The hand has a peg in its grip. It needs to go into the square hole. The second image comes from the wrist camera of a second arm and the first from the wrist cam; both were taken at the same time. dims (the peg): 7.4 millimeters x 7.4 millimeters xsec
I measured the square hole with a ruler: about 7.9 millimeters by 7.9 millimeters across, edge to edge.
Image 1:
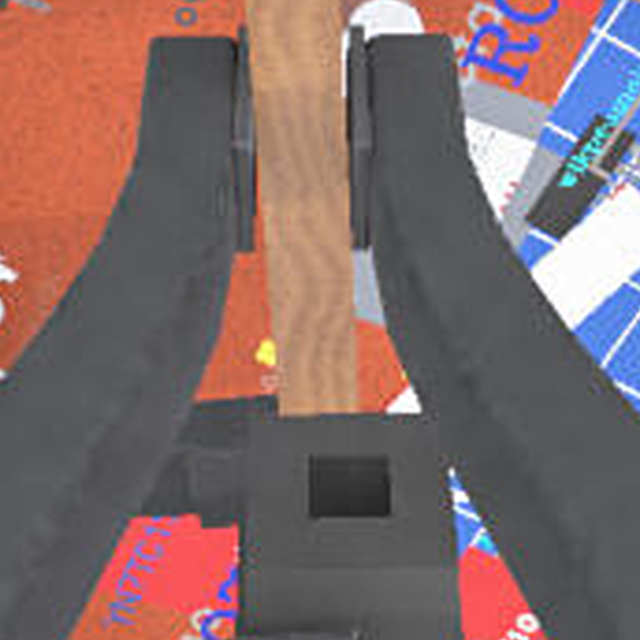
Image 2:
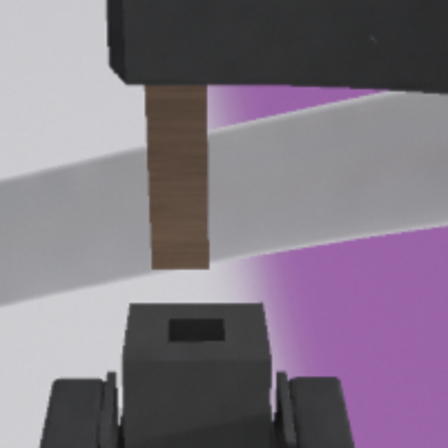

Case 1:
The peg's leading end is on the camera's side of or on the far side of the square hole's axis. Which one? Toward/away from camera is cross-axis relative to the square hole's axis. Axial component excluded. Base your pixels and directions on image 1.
far side
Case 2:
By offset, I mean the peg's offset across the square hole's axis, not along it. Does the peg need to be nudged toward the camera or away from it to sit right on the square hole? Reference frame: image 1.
Toward it
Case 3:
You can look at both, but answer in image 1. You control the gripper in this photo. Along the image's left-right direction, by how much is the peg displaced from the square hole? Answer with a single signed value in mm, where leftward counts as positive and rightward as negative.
+3.0 mm
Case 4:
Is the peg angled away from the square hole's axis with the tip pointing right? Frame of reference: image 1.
yes
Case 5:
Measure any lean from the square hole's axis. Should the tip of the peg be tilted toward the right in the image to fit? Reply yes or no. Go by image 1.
no
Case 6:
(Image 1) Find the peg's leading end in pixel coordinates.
(319, 385)
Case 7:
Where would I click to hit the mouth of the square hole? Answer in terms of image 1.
(349, 486)
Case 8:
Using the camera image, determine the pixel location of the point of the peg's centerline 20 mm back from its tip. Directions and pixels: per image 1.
(308, 219)
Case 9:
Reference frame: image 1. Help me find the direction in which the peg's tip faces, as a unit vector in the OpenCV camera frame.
[0.05, 0.83, 0.55]
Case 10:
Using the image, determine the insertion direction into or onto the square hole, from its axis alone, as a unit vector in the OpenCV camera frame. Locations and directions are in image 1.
[0.00, 0.83, 0.56]
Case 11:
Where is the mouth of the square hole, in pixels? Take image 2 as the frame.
(196, 329)
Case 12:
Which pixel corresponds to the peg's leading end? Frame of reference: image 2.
(180, 258)
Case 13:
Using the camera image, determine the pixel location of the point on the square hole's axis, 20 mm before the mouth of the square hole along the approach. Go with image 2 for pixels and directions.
(195, 190)
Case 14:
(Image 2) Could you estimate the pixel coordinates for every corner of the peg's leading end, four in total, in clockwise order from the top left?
(153, 248), (208, 247), (209, 269), (151, 270)
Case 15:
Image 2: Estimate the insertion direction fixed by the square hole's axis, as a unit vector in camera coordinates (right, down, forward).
[0.00, 0.88, 0.48]
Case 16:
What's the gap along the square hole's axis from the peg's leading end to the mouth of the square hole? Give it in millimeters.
11.6 mm
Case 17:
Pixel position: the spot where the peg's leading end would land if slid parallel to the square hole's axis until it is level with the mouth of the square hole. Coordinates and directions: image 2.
(181, 338)
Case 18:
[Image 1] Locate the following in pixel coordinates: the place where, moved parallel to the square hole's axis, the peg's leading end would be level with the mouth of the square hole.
(319, 470)
